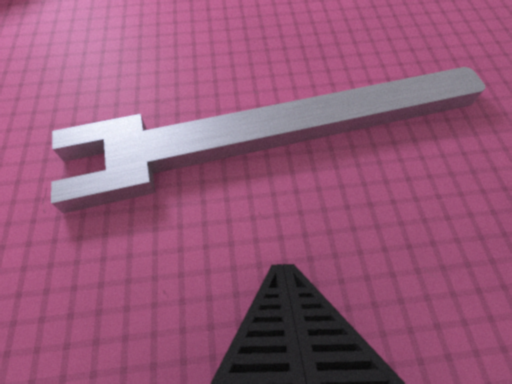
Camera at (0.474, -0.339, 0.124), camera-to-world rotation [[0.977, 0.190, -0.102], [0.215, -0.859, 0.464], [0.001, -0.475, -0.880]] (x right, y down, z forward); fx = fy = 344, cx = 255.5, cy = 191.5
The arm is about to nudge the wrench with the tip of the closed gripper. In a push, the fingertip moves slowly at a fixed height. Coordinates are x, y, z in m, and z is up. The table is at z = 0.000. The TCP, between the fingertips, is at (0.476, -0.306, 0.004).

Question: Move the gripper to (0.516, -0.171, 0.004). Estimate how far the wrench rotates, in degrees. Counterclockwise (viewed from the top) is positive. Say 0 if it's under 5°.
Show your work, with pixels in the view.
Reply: The push goes from (282, 276) to (404, 39).
In the view, it goes mostly up.
The center of mass is at (262, 128).
The push's line passes right of the center of mass.
Pushing up, right of the center of mass, turns it counterclockwise.
Answer: 21
